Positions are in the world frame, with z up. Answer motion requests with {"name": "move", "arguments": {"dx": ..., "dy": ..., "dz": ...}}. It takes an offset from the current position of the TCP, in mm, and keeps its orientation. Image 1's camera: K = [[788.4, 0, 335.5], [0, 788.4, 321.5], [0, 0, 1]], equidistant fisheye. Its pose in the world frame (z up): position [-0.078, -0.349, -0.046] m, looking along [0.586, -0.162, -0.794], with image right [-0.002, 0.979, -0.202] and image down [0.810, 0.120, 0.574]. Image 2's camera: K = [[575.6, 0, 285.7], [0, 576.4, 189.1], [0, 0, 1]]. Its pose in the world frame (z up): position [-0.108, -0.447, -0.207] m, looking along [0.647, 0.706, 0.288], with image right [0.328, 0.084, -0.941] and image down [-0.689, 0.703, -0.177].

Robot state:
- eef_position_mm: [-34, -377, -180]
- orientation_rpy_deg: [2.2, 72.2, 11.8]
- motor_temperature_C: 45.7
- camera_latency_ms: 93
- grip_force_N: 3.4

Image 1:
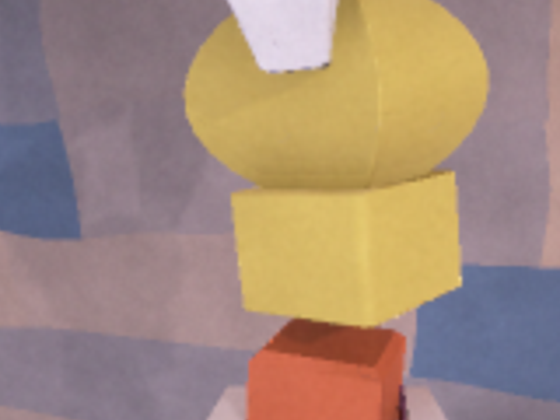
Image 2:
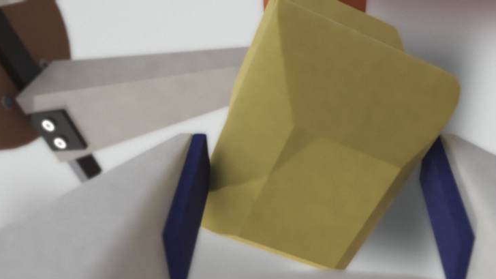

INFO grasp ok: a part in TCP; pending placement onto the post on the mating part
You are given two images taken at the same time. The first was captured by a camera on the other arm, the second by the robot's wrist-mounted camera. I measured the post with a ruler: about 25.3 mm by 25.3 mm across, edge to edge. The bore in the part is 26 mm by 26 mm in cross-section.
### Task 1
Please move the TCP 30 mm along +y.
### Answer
{"name": "move", "arguments": {"dx": 0, "dy": 30, "dz": 0}}
